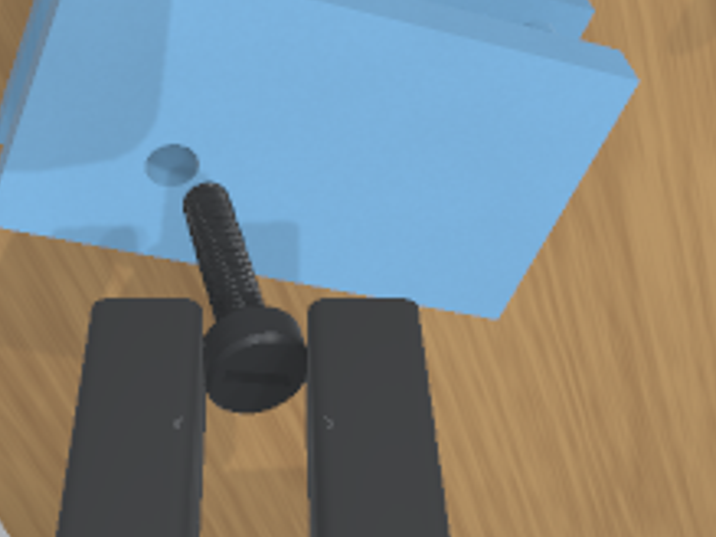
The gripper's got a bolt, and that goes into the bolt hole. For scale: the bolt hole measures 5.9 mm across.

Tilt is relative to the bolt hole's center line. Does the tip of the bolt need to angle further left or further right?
Further right
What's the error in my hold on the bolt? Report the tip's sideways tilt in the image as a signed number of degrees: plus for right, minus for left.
-7°
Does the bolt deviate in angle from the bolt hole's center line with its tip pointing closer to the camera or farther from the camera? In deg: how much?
Farther, 1°
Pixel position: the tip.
(205, 199)
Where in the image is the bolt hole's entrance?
(172, 165)
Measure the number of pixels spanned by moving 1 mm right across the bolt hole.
9.3
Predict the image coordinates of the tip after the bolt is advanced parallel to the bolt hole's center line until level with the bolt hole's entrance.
(200, 155)
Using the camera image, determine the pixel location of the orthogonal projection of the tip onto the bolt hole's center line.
(175, 210)
